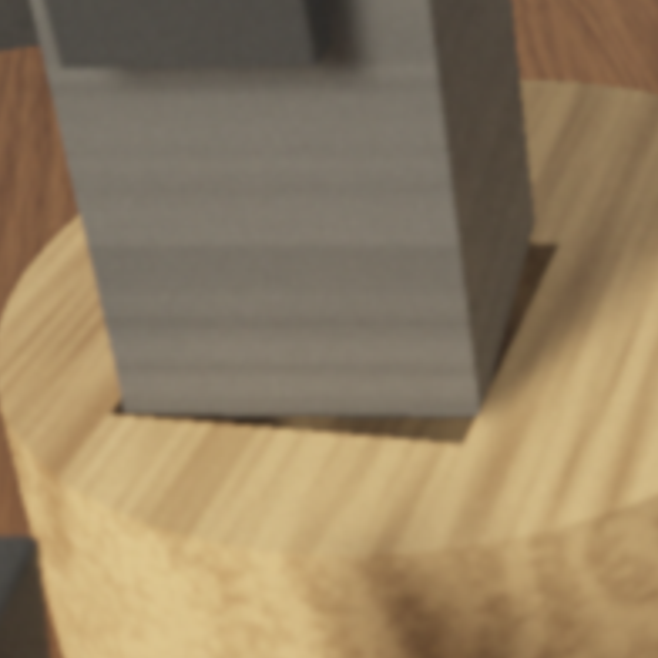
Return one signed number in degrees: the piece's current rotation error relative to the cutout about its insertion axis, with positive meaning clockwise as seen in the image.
-6
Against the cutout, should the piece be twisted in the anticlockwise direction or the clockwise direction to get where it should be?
clockwise
